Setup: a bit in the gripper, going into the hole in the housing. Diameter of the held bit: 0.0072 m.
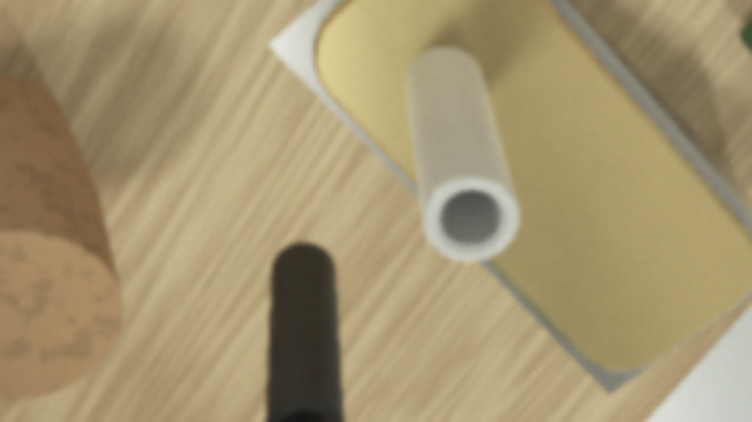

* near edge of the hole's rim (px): (469, 191)

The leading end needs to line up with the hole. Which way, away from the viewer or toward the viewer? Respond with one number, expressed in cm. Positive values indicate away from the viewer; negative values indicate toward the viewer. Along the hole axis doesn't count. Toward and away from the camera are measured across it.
1.3
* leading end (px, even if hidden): (303, 268)
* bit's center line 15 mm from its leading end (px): (303, 333)
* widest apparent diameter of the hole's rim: 63 px
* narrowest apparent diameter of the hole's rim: 55 px

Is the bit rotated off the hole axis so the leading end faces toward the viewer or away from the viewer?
away

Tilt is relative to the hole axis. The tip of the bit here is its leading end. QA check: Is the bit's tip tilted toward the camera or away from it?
The tip is tilted 3° away from the camera.
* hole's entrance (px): (471, 220)
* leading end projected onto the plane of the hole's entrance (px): (306, 148)
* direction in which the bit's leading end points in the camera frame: [0.00, -0.40, 0.92]

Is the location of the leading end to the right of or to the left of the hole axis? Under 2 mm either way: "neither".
left
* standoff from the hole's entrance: 3.3 cm
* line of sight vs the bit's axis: 25°
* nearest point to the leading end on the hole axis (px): (497, 349)
